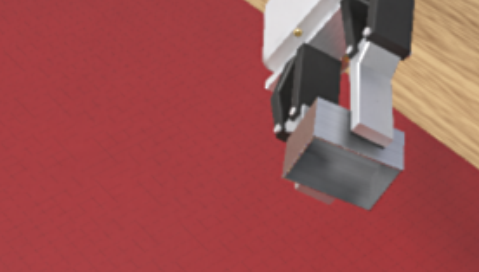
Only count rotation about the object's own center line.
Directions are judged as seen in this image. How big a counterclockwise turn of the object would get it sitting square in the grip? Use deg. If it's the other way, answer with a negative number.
-8
